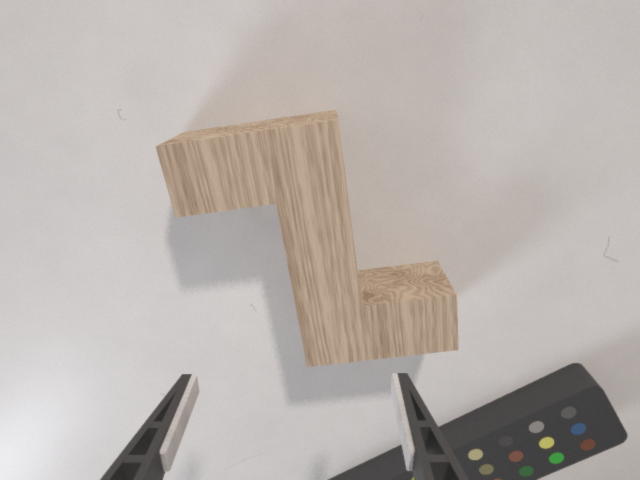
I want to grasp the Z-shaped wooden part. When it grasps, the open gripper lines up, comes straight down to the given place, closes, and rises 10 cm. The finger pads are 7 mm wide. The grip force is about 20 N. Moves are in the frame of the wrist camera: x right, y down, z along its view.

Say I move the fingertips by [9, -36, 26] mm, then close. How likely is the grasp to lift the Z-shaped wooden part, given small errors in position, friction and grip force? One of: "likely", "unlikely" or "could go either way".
could go either way

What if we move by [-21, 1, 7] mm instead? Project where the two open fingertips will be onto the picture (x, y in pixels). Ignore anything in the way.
[141, 379] and [323, 378]

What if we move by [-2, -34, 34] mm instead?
[218, 266] and [371, 264]

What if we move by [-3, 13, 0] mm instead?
[188, 426] and [380, 425]

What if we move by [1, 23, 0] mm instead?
[201, 456] and [394, 456]

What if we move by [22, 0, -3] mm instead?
[267, 386] and [465, 385]

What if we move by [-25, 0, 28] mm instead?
[152, 358] and [311, 357]

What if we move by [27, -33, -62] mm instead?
[255, 302] and [612, 300]
